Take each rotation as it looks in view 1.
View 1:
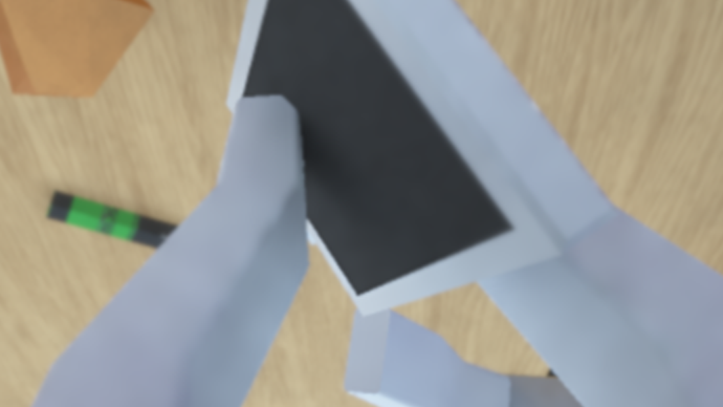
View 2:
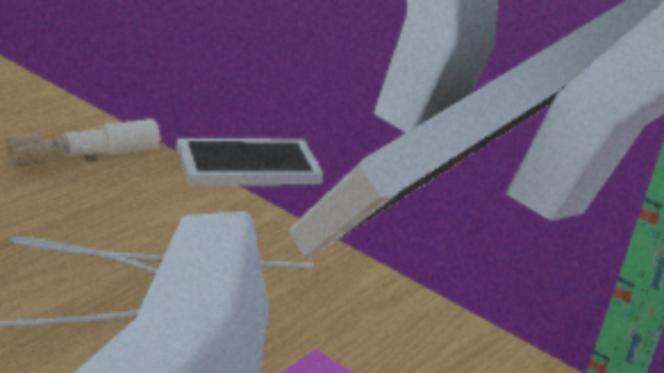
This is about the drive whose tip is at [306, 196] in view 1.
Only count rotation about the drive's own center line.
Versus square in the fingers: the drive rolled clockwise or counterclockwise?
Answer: Counterclockwise
